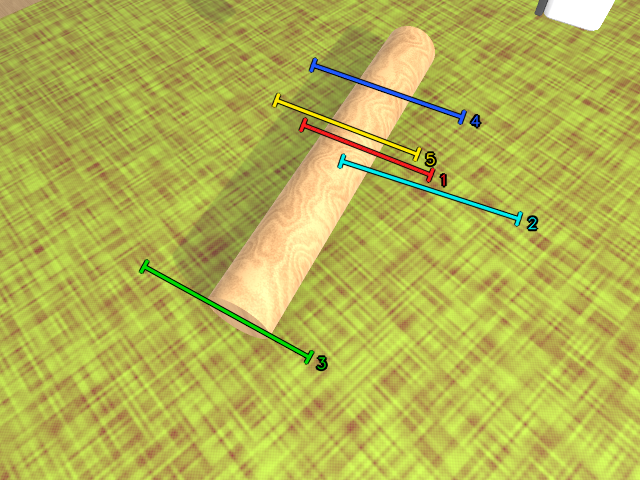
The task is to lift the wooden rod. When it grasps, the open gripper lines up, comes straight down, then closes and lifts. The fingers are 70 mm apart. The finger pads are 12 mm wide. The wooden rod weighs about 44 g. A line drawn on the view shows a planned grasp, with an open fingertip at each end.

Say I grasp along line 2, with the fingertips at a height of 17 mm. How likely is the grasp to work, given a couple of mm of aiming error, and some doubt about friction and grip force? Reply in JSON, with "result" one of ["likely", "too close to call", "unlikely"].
{"result": "unlikely"}
